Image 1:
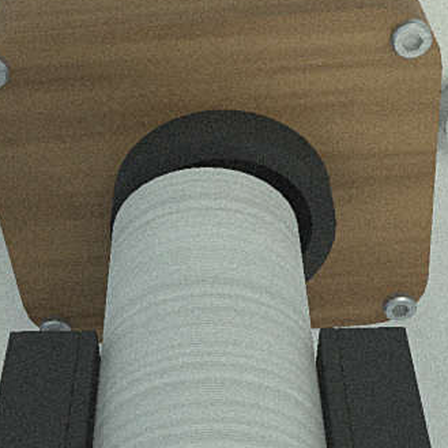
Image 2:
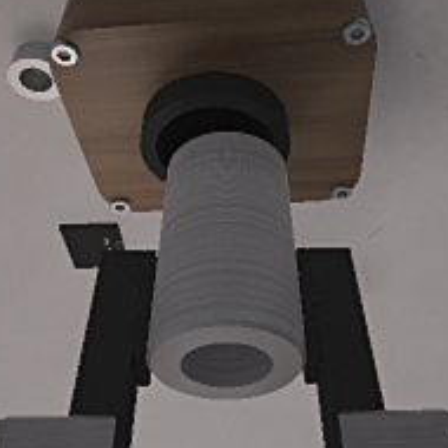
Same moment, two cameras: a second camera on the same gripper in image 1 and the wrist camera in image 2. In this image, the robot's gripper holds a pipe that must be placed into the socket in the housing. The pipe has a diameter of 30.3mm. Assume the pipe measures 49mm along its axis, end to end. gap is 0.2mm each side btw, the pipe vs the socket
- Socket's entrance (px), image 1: (223, 230)
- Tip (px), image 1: (205, 237)
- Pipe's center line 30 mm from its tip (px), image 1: (208, 394)
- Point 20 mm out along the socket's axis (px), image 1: (225, 316)
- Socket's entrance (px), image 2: (215, 149)
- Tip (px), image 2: (227, 176)
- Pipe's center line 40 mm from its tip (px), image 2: (226, 320)
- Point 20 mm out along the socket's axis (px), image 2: (215, 213)
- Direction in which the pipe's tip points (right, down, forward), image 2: [-0.01, -0.64, 0.77]
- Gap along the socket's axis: 5.8 mm
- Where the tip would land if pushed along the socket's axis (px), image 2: (227, 159)
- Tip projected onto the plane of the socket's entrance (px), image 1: (205, 214)
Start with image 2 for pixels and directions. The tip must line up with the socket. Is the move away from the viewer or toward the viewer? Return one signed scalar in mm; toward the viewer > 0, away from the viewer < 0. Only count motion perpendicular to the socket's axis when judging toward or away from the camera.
3.6
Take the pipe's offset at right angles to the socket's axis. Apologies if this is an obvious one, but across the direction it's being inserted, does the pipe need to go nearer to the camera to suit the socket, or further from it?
nearer
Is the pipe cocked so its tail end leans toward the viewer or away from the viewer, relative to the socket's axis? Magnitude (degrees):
Toward, 5°
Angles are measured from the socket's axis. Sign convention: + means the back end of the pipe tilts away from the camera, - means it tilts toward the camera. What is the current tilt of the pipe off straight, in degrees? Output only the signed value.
-5
